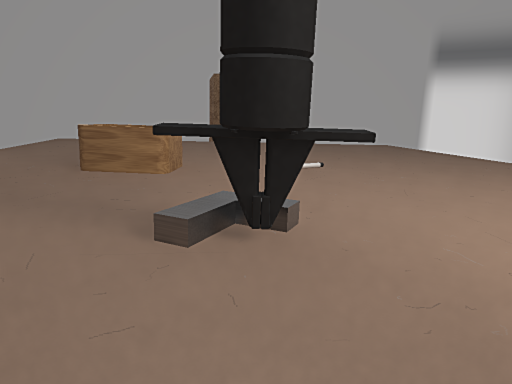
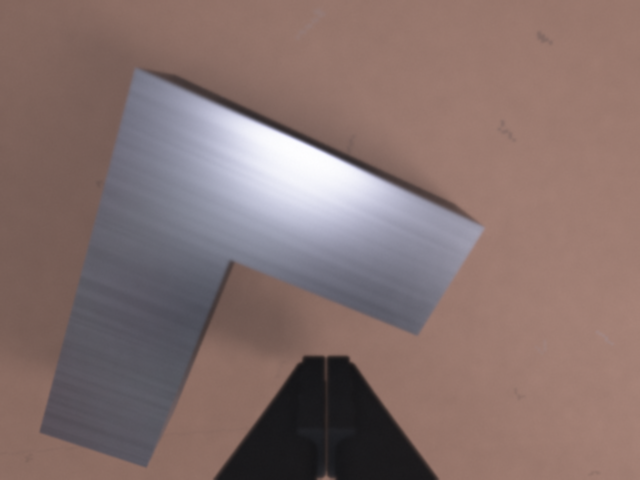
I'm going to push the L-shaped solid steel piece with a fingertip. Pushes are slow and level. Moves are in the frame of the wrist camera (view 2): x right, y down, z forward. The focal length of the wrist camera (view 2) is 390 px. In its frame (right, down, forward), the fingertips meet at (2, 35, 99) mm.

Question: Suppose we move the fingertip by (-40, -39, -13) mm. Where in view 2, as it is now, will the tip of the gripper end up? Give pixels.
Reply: (143, 219)

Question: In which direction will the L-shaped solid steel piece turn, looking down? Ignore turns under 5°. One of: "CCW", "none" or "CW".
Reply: CW
